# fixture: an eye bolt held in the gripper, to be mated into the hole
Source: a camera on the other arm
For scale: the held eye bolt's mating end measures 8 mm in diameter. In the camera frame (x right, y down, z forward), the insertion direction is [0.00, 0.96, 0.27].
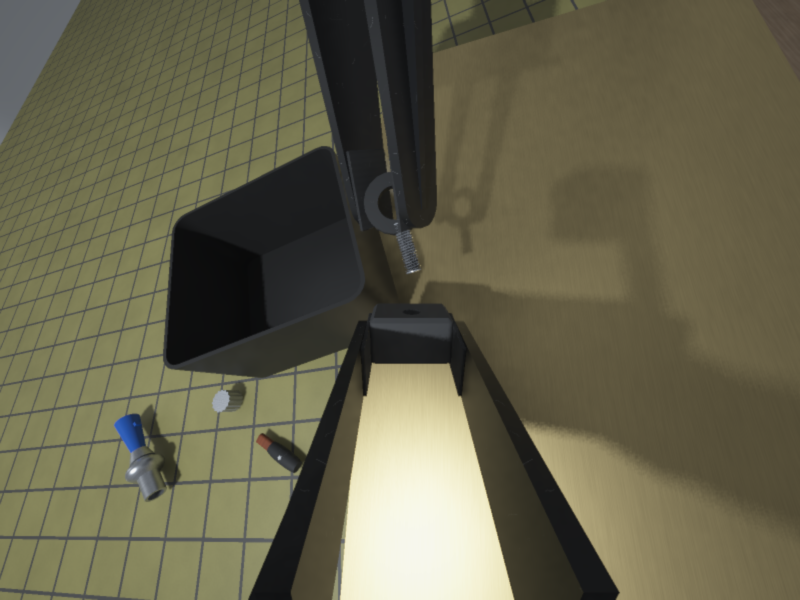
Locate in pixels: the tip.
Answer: (414, 271)
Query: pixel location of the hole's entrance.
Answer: (411, 311)
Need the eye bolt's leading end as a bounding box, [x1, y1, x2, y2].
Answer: [406, 269, 421, 274]
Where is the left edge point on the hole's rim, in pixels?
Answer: (402, 311)
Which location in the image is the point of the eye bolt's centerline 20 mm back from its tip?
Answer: (402, 231)
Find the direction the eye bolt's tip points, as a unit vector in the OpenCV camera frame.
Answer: [0.28, 0.96, 0.05]
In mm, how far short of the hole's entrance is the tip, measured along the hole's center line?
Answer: 20.0 mm
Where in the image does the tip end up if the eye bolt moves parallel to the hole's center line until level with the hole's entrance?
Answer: (413, 311)
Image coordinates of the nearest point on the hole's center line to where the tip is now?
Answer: (412, 272)
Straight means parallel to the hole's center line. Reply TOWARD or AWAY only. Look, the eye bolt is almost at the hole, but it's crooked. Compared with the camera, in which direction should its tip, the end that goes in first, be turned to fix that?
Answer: AWAY
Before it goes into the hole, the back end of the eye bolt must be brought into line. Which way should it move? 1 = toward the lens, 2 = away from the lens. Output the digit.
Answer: 1
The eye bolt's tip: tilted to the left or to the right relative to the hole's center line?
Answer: right
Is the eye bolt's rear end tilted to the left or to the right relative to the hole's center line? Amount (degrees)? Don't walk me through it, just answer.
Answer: 17° left
